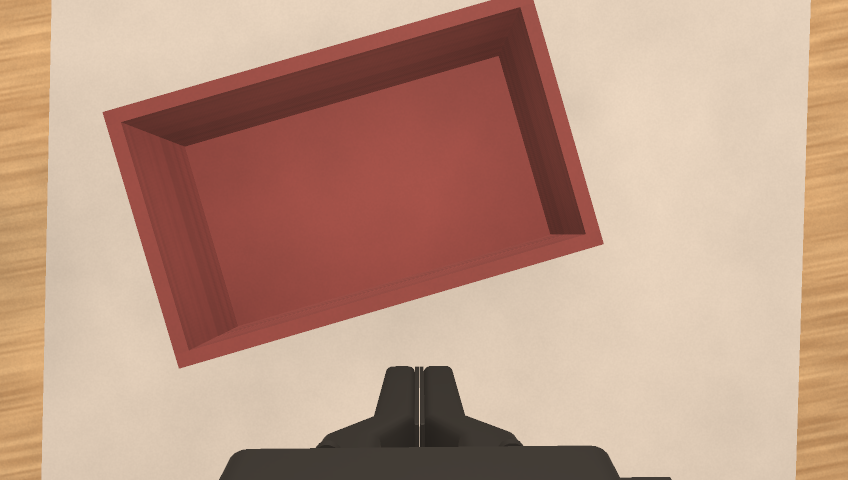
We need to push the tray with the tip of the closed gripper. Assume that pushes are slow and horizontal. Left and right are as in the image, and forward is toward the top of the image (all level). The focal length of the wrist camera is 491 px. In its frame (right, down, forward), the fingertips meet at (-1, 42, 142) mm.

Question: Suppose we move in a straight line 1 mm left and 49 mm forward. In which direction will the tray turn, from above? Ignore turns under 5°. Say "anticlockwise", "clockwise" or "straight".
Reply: anticlockwise
